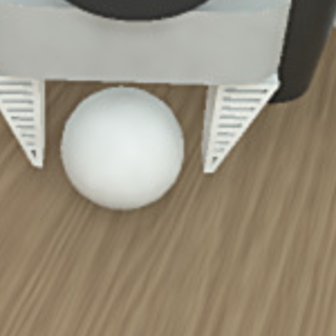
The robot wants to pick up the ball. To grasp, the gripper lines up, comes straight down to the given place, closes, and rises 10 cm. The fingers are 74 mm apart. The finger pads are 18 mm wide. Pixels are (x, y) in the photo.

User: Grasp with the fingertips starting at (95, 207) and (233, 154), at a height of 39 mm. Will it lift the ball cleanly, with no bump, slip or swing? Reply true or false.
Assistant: false
